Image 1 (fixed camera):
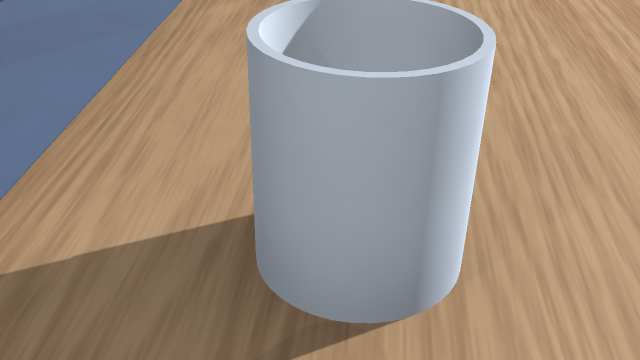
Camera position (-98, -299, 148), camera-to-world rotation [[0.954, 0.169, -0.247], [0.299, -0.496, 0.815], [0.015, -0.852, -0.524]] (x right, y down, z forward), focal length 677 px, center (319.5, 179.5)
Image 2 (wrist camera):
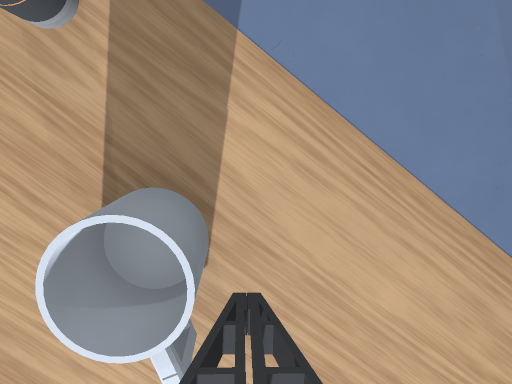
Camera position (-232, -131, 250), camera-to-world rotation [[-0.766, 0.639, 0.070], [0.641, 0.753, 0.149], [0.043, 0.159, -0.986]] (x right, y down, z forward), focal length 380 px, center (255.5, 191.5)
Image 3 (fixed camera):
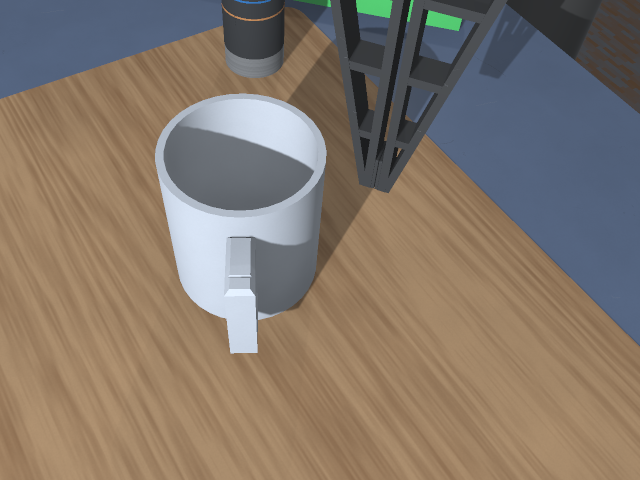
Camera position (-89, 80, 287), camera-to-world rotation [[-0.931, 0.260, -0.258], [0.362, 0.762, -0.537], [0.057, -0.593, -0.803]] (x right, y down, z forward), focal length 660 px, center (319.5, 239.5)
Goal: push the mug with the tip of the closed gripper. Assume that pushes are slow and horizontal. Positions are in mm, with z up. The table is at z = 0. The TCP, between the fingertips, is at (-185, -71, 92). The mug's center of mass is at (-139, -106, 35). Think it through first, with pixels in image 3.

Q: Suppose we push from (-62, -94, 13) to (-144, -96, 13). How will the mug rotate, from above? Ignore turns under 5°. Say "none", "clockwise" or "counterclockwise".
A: Center of mass: (245, 229)
Path: (95, 318) to (263, 266)
Looking along the push, its line passes 9 mm right of the center of mass.
Pushing on the right turns it counterclockwise.
Answer: counterclockwise
